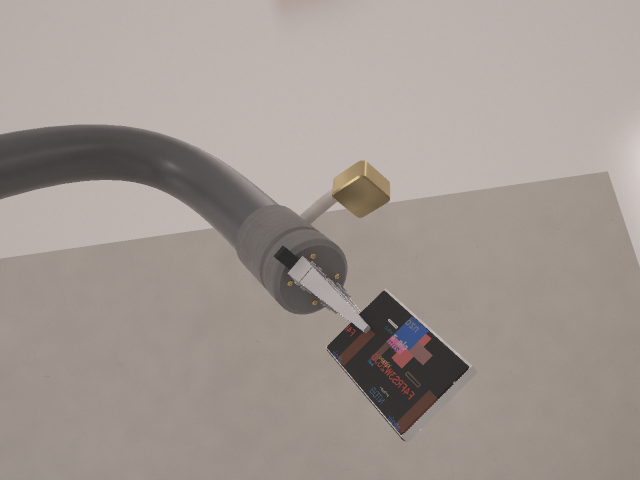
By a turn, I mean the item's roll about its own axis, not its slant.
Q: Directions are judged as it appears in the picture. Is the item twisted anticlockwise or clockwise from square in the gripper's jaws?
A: Clockwise
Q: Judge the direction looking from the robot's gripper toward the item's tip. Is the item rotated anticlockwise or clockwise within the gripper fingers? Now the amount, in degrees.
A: Anticlockwise, 5 degrees
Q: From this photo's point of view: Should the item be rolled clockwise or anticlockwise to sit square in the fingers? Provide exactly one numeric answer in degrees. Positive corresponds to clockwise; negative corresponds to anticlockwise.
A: -5
